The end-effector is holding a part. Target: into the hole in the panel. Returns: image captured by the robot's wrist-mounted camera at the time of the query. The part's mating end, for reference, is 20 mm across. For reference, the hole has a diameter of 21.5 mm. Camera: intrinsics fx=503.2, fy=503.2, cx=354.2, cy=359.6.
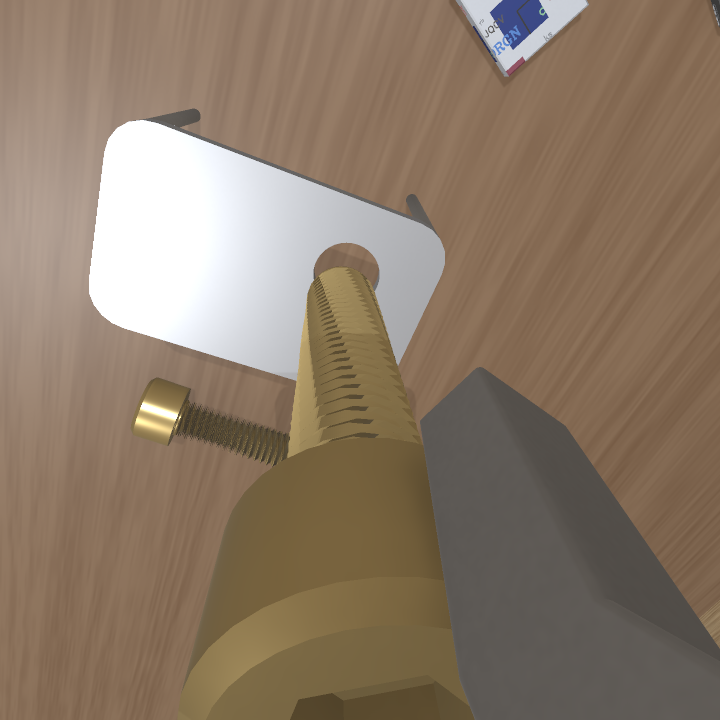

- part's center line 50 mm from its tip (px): [347, 368]
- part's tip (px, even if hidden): [341, 298]
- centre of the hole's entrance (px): [346, 275]
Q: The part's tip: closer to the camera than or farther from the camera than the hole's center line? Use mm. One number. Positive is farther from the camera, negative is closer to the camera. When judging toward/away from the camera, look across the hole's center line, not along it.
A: 0.3
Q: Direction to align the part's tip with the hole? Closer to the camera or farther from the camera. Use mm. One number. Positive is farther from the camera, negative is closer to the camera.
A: -0.3
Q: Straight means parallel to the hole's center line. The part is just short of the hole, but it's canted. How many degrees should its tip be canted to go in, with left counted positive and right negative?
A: -2.2°
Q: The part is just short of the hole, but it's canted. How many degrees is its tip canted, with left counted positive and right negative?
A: +2.2°
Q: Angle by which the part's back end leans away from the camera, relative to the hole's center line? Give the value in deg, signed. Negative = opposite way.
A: -6.3
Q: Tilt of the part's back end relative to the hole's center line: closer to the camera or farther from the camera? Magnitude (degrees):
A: closer, 6.3 degrees
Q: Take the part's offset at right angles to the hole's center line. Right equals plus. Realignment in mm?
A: 1.5 mm
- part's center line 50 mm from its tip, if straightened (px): [337, 392]
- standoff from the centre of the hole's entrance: 18.5 mm
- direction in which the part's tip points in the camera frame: [-0.05, -0.40, 0.92]
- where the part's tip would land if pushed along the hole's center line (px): [341, 276]
